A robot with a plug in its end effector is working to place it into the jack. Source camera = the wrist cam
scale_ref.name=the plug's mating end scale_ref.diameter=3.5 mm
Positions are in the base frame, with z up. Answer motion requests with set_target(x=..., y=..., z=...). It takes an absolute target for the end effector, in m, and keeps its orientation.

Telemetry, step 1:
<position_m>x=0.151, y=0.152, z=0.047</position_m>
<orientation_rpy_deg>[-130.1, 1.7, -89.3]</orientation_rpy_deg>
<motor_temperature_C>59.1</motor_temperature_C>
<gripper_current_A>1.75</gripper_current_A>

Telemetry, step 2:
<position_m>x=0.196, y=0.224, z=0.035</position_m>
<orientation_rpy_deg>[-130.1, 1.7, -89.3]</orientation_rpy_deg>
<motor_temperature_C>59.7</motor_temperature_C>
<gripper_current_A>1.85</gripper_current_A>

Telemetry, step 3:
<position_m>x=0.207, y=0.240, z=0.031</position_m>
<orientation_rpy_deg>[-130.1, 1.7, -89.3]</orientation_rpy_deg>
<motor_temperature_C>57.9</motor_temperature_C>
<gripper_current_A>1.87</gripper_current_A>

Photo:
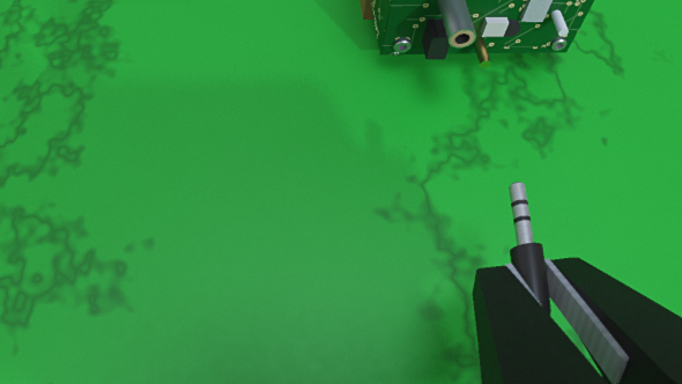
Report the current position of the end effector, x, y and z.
x=0.207, y=0.240, z=0.031
